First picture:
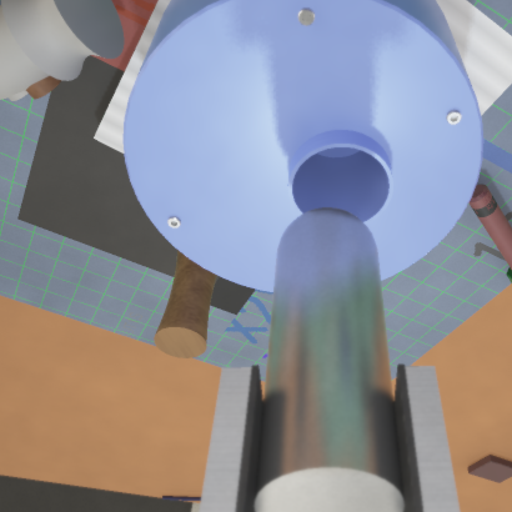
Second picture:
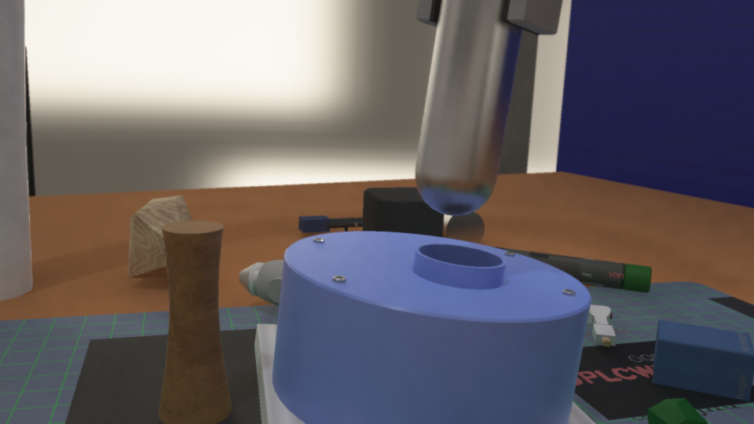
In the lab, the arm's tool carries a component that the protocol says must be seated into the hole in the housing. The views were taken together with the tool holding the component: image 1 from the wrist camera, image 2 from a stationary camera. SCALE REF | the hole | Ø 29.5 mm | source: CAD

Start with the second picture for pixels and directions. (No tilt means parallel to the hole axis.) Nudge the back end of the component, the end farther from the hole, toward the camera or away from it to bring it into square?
Toward the camera
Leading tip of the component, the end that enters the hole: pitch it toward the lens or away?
Away
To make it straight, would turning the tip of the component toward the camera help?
No
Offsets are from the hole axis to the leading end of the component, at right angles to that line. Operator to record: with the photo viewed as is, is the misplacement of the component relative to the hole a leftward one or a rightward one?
Leftward
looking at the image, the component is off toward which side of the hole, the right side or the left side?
the left side
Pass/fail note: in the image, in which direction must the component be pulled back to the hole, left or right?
Right
